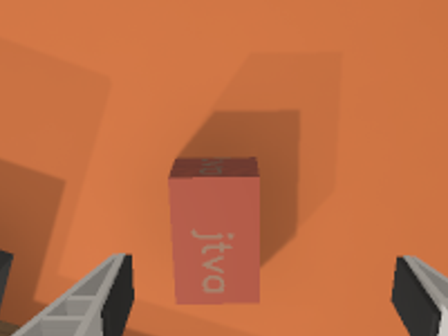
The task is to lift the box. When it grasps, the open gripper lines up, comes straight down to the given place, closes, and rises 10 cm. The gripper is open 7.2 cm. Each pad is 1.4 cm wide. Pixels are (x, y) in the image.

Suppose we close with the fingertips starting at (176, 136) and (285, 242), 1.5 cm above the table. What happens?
It slips out as the fingers close.
